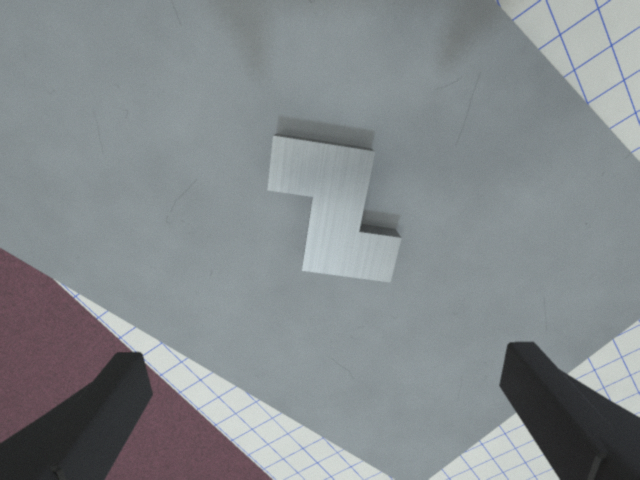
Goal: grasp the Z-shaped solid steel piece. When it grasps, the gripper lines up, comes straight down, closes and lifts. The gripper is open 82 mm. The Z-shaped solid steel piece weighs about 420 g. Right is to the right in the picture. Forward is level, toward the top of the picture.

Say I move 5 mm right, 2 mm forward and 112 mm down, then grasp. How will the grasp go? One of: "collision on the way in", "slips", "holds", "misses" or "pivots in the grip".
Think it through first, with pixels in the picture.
Open fingertips: (252, 219) and (407, 214)
Their height above the table: 22 mm
Way in: clear.
Between the pads: nothing. They close 6 mm short of it.
Answer: misses
